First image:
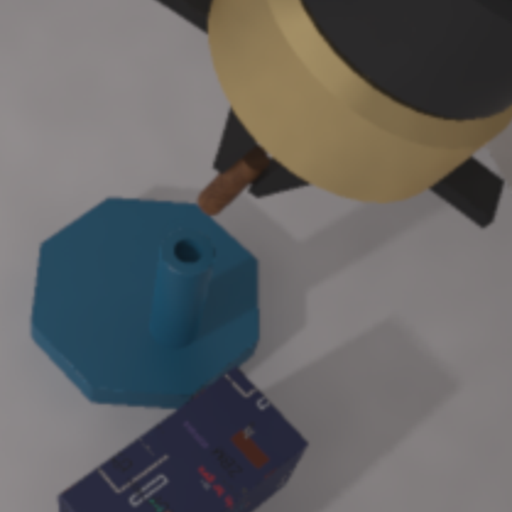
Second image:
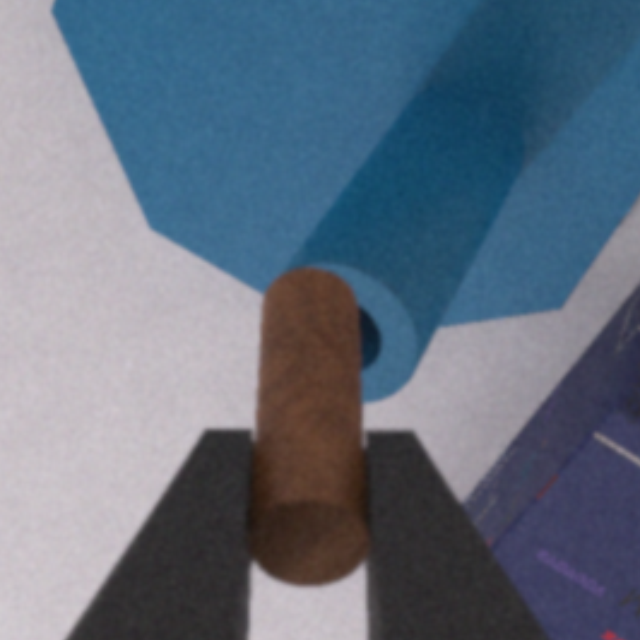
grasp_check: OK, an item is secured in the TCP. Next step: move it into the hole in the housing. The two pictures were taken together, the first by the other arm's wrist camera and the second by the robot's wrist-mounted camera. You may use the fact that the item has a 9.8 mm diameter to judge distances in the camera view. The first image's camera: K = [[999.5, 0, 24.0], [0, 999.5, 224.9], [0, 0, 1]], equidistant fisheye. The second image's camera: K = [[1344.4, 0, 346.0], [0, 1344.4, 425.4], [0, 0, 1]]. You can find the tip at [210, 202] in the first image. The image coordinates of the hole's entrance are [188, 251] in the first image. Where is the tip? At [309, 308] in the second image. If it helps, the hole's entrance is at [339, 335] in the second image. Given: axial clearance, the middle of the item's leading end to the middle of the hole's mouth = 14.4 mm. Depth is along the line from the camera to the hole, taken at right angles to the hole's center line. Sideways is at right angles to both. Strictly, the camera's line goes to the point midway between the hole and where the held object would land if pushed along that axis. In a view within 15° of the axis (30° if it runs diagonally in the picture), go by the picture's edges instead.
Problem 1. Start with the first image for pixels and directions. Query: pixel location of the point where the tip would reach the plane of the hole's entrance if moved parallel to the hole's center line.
[205, 226]
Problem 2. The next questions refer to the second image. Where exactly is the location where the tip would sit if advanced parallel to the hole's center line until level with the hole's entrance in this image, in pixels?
[354, 243]
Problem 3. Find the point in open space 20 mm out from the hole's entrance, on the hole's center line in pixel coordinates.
[277, 433]
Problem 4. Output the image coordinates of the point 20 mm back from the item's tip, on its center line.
[309, 431]
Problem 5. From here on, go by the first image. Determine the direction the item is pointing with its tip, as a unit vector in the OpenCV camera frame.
[-0.25, 0.40, 0.88]
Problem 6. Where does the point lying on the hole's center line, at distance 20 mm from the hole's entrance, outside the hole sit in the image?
[194, 217]
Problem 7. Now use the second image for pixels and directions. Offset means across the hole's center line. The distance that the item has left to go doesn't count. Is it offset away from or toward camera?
Toward
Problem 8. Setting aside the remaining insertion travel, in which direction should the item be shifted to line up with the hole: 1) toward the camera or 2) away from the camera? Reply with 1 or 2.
2
